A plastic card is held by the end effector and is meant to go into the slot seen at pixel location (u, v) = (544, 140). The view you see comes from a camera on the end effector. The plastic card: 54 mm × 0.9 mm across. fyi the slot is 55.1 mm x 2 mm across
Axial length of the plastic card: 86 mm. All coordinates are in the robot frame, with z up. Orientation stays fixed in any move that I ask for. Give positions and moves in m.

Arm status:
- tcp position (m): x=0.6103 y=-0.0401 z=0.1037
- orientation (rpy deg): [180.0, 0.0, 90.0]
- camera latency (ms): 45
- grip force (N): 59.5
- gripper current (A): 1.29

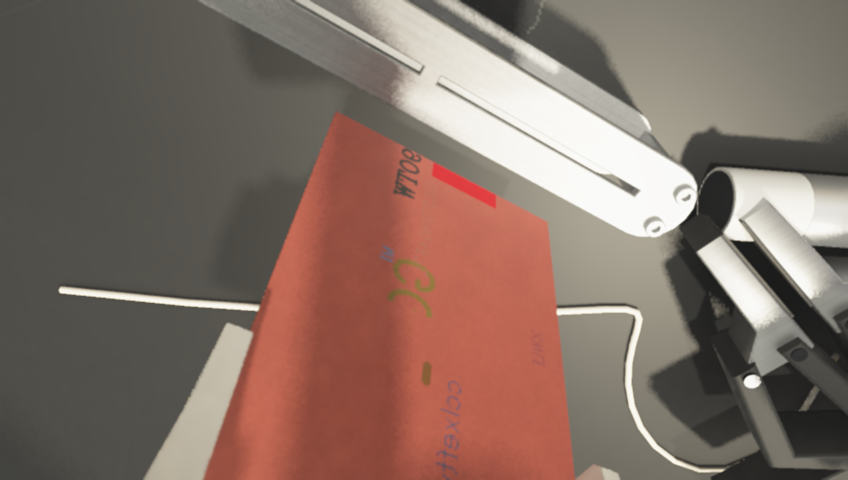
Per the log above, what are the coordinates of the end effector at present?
x=0.6103 y=-0.0401 z=0.1037
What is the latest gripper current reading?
1.29 A
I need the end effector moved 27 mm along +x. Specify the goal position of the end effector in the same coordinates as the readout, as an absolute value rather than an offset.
x=0.6373 y=-0.0401 z=0.1037
